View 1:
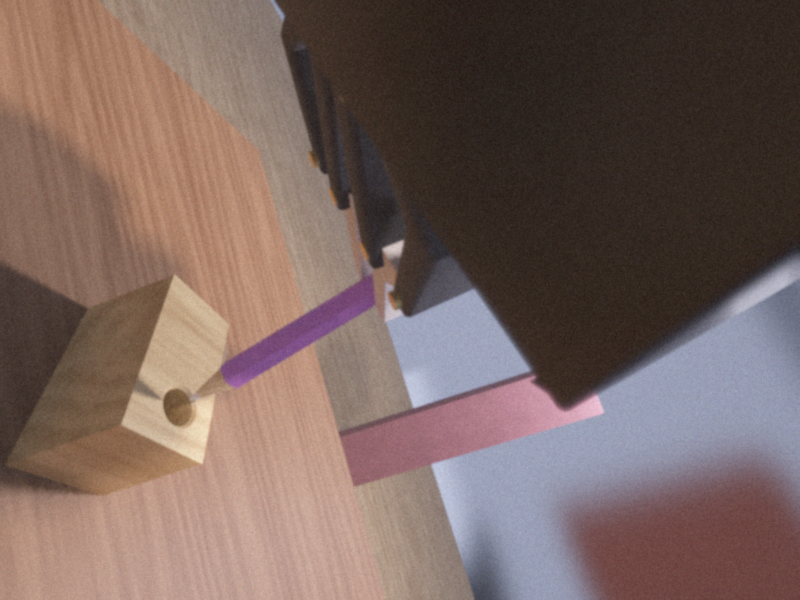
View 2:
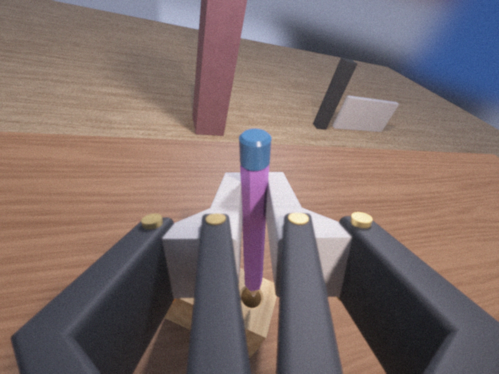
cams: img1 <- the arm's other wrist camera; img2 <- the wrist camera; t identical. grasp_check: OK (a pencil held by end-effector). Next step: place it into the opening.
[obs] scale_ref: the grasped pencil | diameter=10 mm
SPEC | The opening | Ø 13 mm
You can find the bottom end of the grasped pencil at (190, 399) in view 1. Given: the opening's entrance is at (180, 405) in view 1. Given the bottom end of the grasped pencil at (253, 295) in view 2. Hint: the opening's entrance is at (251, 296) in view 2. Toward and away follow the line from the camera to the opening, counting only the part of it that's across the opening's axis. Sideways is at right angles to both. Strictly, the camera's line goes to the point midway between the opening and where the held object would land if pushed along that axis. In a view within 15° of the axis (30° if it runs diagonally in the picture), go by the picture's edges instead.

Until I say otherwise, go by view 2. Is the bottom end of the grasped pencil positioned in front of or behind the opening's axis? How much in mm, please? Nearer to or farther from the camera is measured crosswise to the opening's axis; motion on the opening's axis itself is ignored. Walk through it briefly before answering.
View 2: leading end at (253, 295), opening at (251, 296)
View 1: leading end at (190, 399), opening at (180, 405)
Let g be the gap along the axis, d the offset away from view 2's camera, and s the offset to the right in view 2
s ≈ 0.8 mm
In view 2 it looks 0.8 mm out along the axis: 0.46 g + 0.89 d = 0.8
In view 1 it looks 3.2 mm out along the axis: 0.78 g + 0.42 d - 0.46 s = 3.2
Solving: g = 5.7 mm, d = -2.0 mm
Final answer: In front, 2.0 mm

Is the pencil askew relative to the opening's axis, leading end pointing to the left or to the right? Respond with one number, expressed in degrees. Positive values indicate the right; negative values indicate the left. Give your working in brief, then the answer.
Leading end at (253, 295)
50 mm back along its center line: (253, 246)
If it were straight, that would be at (278, 247)
The difference has a component of 22.1 px to the left
At about 2.22 px/mm, that's 22.1 / 2.22 = 10.0 mm
Its back end leans asin(10.0 / 50) = 12° that way, so its leading end points to the right
Final answer: 12
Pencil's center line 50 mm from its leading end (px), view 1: (319, 321)
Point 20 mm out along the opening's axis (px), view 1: (233, 387)
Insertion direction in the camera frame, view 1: [-0.94, 0.33, 0.12]
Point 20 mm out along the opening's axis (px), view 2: (259, 280)
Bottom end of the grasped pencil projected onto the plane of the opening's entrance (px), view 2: (251, 299)
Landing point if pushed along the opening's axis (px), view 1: (175, 404)

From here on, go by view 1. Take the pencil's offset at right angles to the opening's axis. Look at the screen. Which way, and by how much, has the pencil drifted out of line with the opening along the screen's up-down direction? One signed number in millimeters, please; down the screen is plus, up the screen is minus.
-0.9 mm

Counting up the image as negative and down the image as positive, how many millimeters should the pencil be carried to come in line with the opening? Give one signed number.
+0.9 mm
